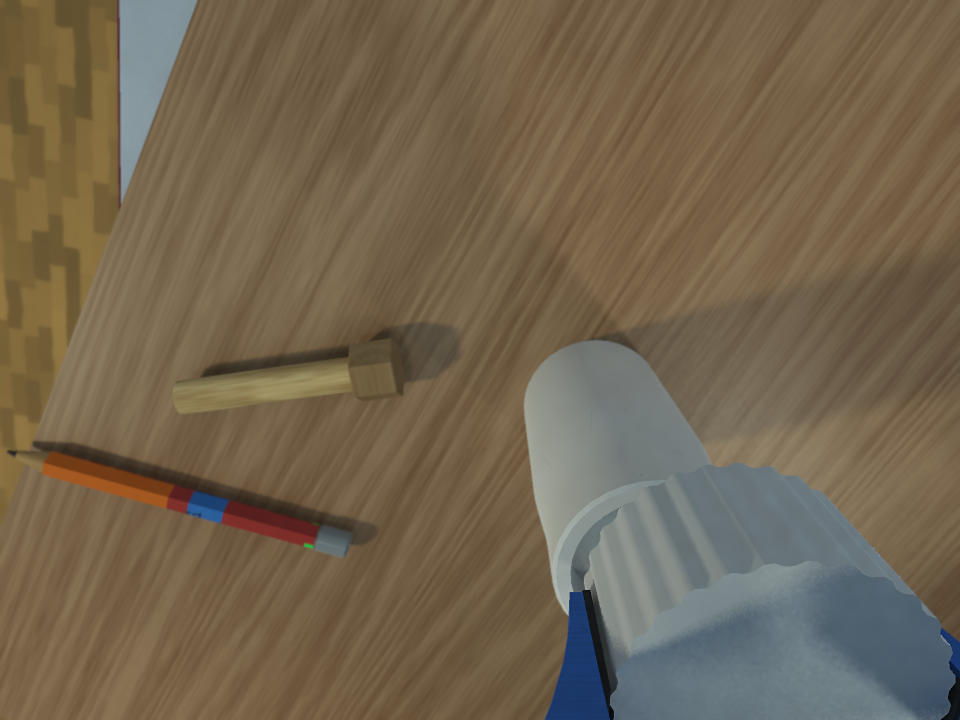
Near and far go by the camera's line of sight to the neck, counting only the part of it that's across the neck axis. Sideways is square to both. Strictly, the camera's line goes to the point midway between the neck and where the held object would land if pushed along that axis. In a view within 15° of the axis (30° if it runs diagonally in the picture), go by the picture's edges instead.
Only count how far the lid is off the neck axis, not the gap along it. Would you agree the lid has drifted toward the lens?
Yes

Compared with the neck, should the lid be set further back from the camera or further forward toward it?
Further back

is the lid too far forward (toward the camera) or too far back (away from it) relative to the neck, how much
too far forward, 7.1 mm

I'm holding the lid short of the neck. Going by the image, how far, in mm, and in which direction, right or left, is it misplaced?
11.3 mm, right

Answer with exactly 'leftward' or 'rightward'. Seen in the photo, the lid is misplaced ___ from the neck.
rightward
